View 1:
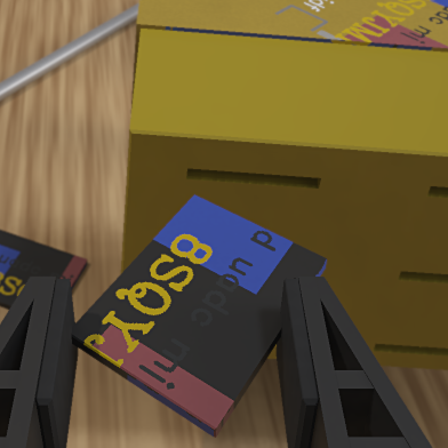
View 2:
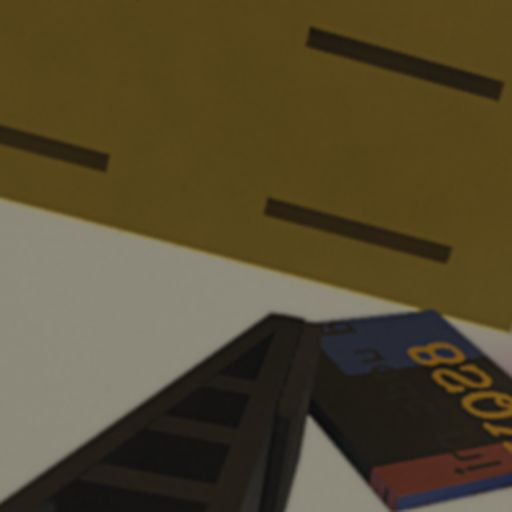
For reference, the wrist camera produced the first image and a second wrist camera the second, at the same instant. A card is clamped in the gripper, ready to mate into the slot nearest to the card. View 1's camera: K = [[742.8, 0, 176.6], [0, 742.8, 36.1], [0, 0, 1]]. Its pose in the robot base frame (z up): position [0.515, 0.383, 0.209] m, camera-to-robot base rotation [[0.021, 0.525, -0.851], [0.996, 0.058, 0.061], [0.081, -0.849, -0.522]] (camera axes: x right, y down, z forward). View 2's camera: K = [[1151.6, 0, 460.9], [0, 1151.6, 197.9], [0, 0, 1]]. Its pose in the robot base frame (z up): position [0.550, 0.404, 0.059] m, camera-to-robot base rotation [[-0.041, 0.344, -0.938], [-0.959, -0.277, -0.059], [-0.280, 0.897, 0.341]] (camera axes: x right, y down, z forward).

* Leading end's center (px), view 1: [257, 229]
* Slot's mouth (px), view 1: [253, 178]
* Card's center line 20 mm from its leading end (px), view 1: [188, 317]
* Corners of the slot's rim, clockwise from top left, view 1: [187, 168], [321, 178], [318, 188], [186, 179]
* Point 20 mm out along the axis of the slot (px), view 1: [262, 264]
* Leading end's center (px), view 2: [345, 325]
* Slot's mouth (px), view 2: [358, 231]
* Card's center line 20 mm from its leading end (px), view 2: [436, 416]
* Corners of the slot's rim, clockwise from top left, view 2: [267, 196], [453, 247], [447, 264], [262, 215]
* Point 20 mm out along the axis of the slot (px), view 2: [342, 299]
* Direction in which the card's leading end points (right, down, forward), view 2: [-0.54, -0.38, 0.75]
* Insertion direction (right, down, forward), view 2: [0.01, -0.35, 0.94]
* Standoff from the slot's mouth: 16.9 mm
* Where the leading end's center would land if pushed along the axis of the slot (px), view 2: [358, 265]
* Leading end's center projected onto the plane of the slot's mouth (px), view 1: [250, 158]
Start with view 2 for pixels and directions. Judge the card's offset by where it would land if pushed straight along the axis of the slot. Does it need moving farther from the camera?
No.
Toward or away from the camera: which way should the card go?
Toward the camera
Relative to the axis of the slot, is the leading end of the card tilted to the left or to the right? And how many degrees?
34° left
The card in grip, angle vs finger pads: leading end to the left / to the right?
Left
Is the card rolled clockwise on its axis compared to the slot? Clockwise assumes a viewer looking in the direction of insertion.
No
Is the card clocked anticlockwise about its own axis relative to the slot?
Yes
